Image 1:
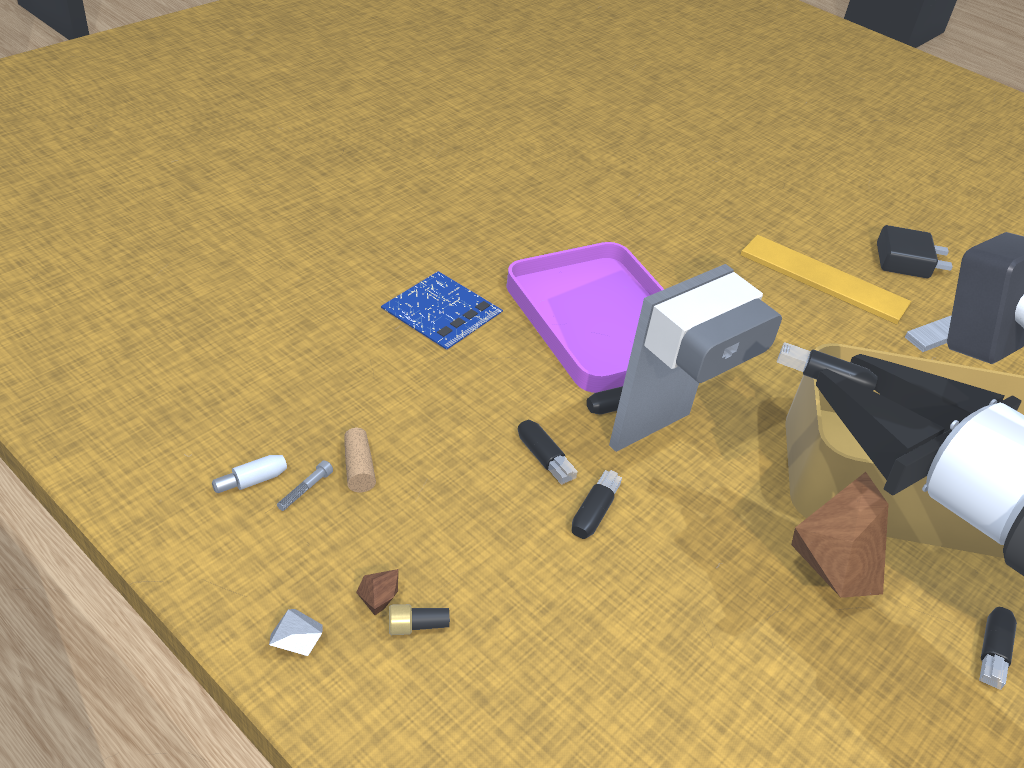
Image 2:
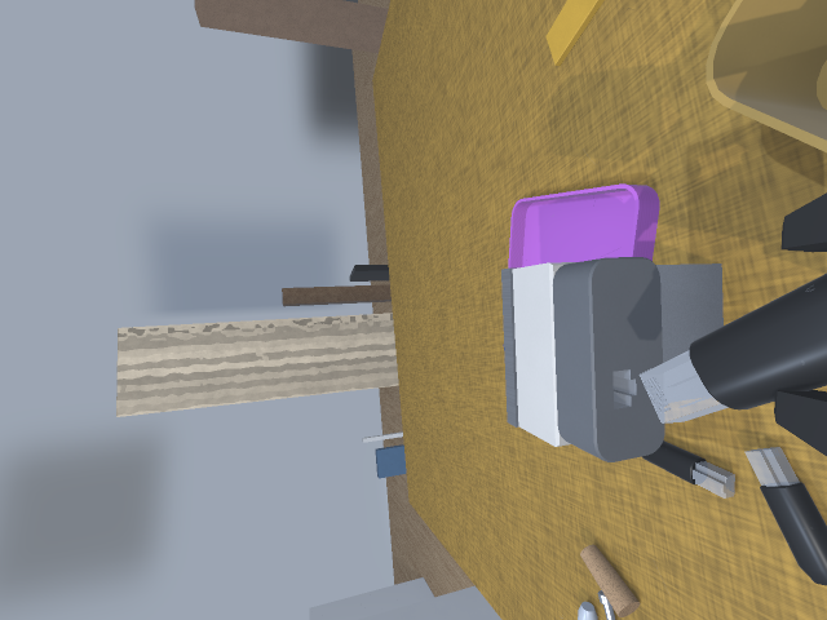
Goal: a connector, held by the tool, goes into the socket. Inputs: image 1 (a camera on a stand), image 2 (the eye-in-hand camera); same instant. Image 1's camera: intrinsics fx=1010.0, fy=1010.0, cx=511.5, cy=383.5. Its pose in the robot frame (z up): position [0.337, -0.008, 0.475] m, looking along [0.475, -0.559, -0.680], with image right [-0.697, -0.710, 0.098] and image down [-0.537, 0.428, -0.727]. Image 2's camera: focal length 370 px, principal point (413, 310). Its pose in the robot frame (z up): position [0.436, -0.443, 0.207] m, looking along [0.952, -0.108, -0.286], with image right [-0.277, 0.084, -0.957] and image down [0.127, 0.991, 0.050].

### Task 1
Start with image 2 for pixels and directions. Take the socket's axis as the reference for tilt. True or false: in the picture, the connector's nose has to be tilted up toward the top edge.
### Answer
True
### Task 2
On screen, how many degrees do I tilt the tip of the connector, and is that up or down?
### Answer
30.8°, up
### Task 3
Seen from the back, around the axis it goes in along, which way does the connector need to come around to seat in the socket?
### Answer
Counterclockwise
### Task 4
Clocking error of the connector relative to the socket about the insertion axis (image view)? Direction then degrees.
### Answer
CW 4.7 deg
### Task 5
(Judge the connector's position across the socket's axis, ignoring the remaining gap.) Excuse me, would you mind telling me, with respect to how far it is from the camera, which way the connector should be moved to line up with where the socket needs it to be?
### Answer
Farther from the camera
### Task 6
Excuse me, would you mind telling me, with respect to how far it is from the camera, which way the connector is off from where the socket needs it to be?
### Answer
Too near the camera
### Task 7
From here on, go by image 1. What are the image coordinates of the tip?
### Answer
(780, 352)
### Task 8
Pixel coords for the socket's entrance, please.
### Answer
(730, 350)
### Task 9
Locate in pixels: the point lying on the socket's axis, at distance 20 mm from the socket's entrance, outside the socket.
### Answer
(756, 370)
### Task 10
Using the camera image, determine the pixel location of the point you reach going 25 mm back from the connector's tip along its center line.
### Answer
(825, 368)
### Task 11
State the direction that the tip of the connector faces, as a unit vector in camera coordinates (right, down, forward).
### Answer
[-0.92, -0.35, 0.18]
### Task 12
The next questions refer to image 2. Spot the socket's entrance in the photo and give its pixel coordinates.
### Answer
(622, 389)
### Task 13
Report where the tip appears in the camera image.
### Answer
(660, 398)
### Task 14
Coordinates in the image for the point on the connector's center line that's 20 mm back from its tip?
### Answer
(743, 364)
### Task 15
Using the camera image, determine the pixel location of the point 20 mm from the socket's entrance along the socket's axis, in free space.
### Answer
(684, 405)
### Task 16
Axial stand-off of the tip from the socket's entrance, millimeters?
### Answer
27.0 mm
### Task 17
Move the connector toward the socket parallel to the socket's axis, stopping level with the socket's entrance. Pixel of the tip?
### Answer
(578, 377)
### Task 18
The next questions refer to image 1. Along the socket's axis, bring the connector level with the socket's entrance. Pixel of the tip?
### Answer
(744, 324)
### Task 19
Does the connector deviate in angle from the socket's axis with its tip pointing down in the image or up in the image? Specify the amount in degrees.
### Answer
18.8° down
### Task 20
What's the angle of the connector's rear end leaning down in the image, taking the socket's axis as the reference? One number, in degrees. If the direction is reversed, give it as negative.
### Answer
-18.8
